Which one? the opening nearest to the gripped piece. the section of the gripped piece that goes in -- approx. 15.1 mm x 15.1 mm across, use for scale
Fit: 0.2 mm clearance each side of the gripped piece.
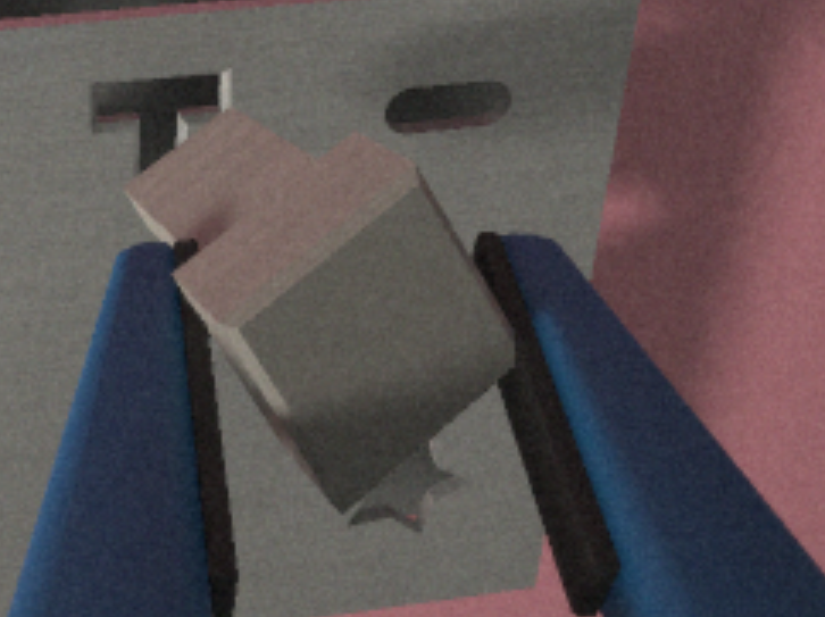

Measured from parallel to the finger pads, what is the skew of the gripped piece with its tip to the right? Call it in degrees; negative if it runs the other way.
-16
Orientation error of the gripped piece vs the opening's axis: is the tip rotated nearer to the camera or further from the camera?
Further
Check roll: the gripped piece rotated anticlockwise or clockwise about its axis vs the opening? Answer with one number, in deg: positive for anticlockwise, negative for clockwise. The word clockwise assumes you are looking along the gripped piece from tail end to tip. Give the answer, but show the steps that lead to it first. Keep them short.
Across its tip, its midline runs from [161, 232] to [252, 161]
Matched to the opening, that would run from [152, 207] to [260, 185]
So it's rolled about 27° anticlockwise
Final answer: 27
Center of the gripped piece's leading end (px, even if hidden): [207, 196]
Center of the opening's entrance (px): [160, 135]
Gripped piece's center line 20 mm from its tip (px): [286, 262]
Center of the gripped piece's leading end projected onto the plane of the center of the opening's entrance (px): [182, 123]
